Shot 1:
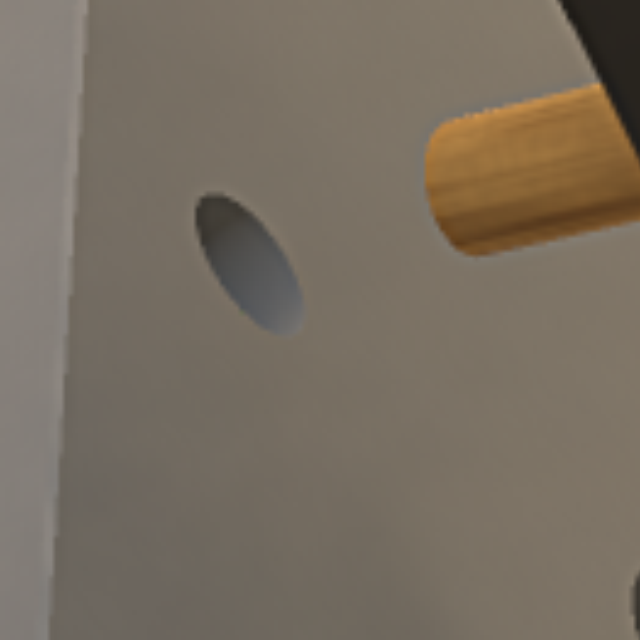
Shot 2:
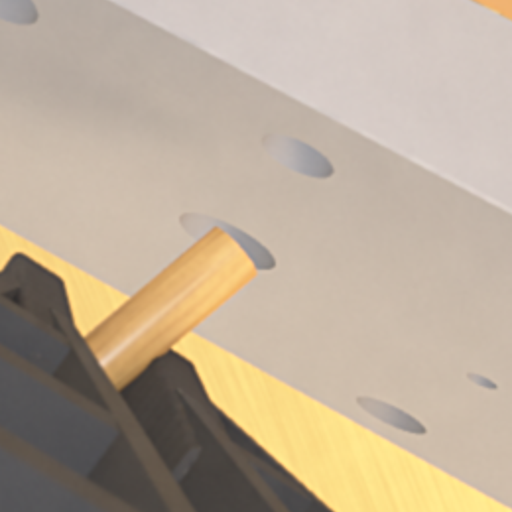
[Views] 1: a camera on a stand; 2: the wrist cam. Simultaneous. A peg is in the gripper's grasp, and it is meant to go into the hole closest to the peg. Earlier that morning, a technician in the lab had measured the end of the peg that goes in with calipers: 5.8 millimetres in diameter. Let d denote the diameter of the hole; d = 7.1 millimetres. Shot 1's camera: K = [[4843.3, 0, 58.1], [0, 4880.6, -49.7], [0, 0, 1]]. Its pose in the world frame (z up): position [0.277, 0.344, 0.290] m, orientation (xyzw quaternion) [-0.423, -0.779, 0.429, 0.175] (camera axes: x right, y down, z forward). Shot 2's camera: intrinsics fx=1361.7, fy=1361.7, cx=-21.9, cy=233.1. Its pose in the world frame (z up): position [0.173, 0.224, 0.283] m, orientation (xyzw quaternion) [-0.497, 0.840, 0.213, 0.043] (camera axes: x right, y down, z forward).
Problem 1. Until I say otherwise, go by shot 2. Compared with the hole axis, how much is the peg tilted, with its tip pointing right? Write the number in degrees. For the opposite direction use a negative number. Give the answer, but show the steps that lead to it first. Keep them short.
Tip at (235, 251)
10 mm back along its center line: (151, 321)
If it were straight, that would be at (184, 345)
The difference has a component of 40.5 px left
At about 11.25 px/mm, that's 40.5 / 11.25 = 3.6 mm
Its tail end leans asin(3.6 / 10) = 21° that way, so its tip points right
Final answer: 21
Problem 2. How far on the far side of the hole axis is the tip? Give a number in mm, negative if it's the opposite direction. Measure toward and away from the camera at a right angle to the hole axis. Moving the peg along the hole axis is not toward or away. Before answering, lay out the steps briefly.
Shot 2: tip at (235, 251), hole at (297, 156)
Shot 1: tip at (466, 188), hole at (250, 264)
Let g be the gap along the axis, d the offset away from shot 2's camera, and s the offset to the right in shot 2
s ≈ -0.8 mm
In shot 2 it looks 10.1 mm out along the axis: 0.93 g + 0.38 d = 10.1
In shot 1 it looks 2.5 mm across the axis (down is positive): 0.82 d - 0.57 s = 2.5
Solving: g = 9.8 mm, d = 2.5 mm
Final answer: 2.5
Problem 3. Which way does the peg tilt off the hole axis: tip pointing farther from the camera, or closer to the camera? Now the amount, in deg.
closer, 6°
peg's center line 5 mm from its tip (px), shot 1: (563, 165)
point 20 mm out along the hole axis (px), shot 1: (615, 13)
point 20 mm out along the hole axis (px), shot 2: (195, 345)
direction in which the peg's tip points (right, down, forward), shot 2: [0.77, -0.64, 0.05]
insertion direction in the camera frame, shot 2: [0.50, -0.84, 0.23]
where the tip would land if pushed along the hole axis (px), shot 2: (283, 160)
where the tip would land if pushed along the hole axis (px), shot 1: (289, 309)
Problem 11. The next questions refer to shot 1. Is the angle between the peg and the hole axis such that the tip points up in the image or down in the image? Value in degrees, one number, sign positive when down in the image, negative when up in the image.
-17
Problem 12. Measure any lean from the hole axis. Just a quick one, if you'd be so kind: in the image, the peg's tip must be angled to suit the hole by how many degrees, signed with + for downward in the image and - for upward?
+17°
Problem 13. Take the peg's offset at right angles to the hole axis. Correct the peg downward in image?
No
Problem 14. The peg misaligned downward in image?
Yes
